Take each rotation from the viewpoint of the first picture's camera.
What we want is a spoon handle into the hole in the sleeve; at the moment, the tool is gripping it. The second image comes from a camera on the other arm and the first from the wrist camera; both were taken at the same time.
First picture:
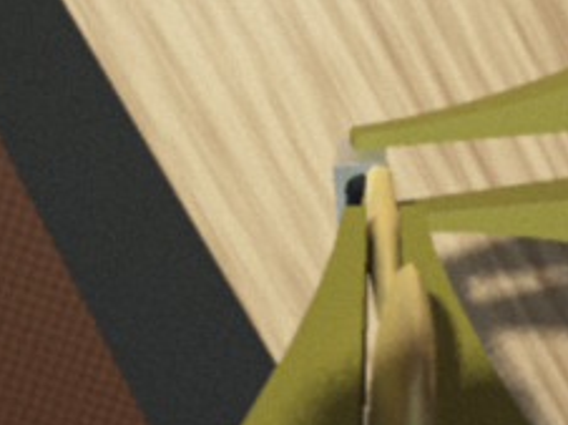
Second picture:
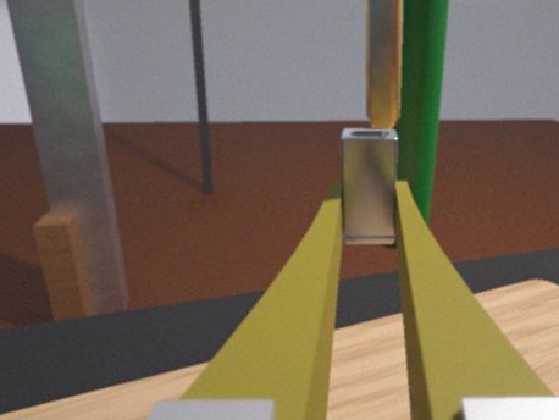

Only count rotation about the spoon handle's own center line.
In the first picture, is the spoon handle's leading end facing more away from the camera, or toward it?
Away
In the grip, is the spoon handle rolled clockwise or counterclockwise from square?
Clockwise
